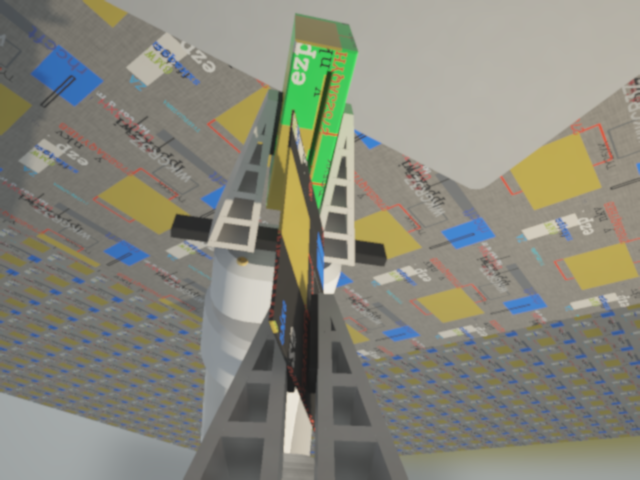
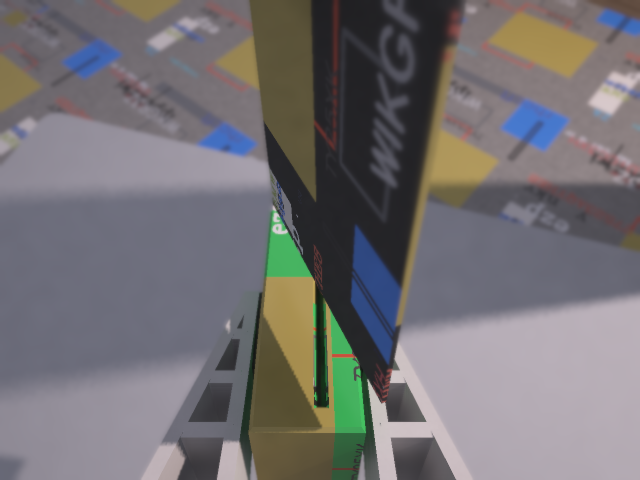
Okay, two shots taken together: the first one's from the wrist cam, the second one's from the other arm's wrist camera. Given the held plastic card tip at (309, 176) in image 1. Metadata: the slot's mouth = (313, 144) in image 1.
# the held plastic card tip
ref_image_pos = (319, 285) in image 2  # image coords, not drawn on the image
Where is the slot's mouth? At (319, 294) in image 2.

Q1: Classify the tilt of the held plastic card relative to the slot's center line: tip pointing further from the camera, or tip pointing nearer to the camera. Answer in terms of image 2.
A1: Further
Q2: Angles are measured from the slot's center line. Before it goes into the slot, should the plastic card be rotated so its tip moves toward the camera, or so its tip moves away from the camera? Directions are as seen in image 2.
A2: It should be rotated so its tip moves toward the camera.
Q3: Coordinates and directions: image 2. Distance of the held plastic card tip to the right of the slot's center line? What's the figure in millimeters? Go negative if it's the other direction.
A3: 0.0
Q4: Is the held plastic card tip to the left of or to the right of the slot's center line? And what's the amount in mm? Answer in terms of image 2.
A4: 0.0 mm
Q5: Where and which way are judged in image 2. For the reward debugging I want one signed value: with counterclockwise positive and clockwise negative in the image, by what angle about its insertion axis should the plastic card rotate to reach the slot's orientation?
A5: -23°
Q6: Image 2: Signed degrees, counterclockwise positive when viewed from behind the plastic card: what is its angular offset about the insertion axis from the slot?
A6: +23
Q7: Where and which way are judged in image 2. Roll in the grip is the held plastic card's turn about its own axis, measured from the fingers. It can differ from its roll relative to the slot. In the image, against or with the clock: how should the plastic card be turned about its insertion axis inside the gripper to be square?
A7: with the clock
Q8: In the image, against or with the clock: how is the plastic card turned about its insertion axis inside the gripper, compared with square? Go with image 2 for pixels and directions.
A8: against the clock
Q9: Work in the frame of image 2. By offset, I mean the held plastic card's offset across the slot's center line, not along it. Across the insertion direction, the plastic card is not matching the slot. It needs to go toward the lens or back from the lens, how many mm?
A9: Back from the lens, 7.3 mm.
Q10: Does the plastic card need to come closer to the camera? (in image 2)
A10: No.
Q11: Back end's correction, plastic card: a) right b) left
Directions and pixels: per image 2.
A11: a
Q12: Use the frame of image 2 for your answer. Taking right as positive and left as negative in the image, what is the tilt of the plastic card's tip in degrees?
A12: 2°
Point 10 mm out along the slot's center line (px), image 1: (314, 157)
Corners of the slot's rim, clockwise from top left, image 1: (326, 72), (332, 73), (302, 204), (297, 203)
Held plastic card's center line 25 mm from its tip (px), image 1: (307, 221)
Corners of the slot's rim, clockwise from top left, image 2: (314, 219), (321, 219), (326, 403), (316, 403)
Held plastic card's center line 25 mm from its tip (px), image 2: (316, 193)
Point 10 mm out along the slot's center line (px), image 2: (319, 264)
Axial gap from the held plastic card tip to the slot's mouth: 11.3 mm
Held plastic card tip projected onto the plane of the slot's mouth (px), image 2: (318, 320)
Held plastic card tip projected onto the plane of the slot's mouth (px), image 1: (308, 161)
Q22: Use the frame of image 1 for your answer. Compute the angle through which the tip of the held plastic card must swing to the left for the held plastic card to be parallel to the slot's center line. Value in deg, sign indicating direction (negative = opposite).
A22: 3
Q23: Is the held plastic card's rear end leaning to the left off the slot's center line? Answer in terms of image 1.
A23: Yes
